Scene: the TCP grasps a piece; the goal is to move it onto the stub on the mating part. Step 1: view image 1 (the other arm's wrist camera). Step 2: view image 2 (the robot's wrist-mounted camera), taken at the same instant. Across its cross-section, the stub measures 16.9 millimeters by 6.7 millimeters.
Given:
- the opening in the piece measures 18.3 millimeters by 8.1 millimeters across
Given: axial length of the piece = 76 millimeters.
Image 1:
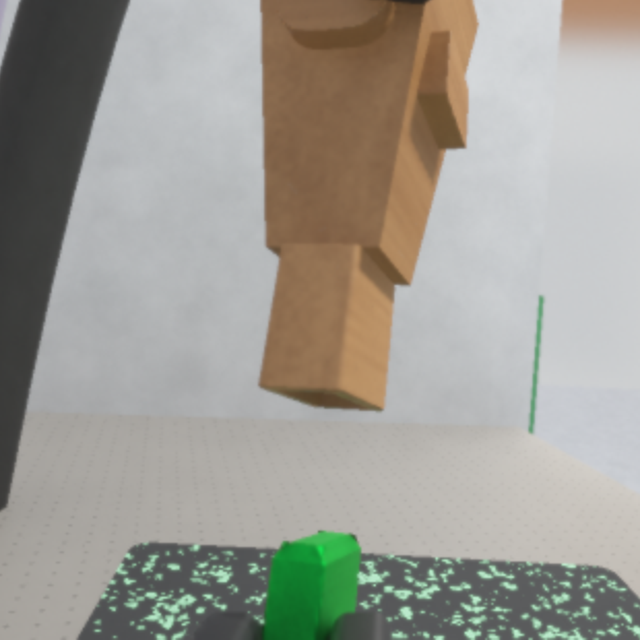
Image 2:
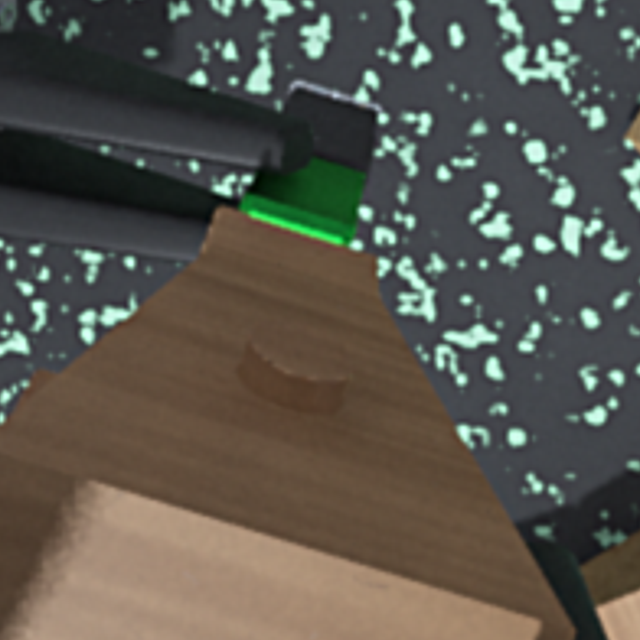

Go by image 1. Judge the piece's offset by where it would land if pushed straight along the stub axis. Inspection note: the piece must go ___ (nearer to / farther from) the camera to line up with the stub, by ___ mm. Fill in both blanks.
Nearer to, 1.0 mm
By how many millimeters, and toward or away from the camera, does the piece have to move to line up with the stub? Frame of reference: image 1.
1.0 mm toward the camera.
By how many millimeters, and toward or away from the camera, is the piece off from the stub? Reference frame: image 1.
1.0 mm away from the camera.
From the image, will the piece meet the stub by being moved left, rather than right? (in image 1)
No
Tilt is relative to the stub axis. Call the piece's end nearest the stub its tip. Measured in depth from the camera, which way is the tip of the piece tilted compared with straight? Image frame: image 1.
Toward the camera
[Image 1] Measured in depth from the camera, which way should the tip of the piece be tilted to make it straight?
Away from the camera
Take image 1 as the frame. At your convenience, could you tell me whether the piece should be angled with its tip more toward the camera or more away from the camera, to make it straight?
Away
